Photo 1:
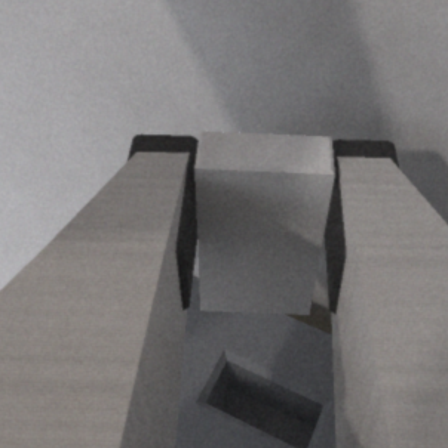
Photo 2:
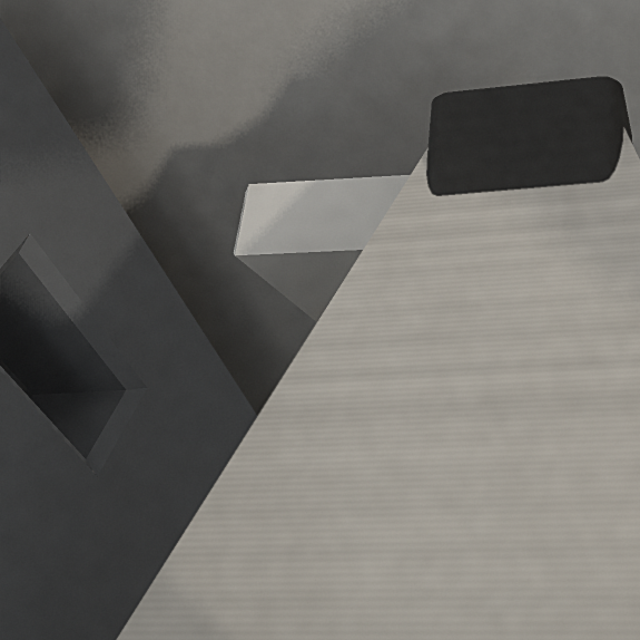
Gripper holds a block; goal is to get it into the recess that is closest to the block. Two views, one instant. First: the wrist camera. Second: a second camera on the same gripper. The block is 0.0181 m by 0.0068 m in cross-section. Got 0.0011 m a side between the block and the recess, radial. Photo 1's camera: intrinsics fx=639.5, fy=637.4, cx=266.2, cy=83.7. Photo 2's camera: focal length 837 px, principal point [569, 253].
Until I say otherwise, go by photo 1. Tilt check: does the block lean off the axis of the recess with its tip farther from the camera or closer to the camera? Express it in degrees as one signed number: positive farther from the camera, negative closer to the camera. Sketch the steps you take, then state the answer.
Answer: If it were straight, the block would be seen about 31° from end-on
It's seen about 30° from end-on
Its tail end leans 31 - 30 = 1° closer to the camera, so its tip points farther from the camera
Final answer: 1
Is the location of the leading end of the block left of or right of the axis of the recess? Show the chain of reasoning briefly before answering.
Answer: Tip at [255, 295], recess at [264, 401]
Gap along the axis ≈ 23.0 mm
Pushed straight in, it lands at [254, 360]
Its miss has a component of 11.5 px left
Scale that way ≈ 5.27 px/mm
Offset = 11.5 / 5.27 = 2.2 mm
Final answer: Left
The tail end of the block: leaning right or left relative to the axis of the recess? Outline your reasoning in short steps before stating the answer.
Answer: Tip at [255, 295]
30 mm back along its center line: [263, 183]
If it were straight, that would be at [257, 179]
The difference has a component of 5.9 px right
At about 7.12 px/mm, that's 5.9 / 7.12 = 0.8 mm
Its tail end leans asin(0.8 / 30) = 2° that way, so its tip points left
Final answer: Right
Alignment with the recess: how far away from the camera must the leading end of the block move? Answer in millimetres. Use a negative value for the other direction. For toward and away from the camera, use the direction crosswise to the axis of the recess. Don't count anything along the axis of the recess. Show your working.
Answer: Photo 1: tip at [255, 295], recess at [264, 401]
Photo 2: tip at [284, 262], recess at [64, 359]
Let g be the gap along the axis, d the offset away from photo 1's camera, and s the offset to the right in photo 1
s ≈ -2.2 mm
In photo 1 it looks 16.1 mm out along the axis: 0.39 g + 0.92 d + 0.02 s = 16.1
In photo 2 it looks 17.9 mm out along the axis: 0.76 g + 0.22 d + 0.61 s = 17.9
Solving: g = 23.1 mm, d = 7.8 mm
Final answer: -7.8
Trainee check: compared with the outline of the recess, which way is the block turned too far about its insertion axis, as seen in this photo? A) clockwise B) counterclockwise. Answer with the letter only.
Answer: B
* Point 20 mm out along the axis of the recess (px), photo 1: [266, 348]
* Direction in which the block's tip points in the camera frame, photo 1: [-0.05, 0.75, 0.66]
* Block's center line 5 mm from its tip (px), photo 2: [334, 259]
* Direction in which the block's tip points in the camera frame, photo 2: [-0.99, 0.04, 0.14]
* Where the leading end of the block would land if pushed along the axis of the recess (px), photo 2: [69, 278]
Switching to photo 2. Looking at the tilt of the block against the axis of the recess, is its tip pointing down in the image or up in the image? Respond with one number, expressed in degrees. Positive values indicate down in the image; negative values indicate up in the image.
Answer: -2
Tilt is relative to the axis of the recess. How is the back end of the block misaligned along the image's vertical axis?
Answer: Tilted down
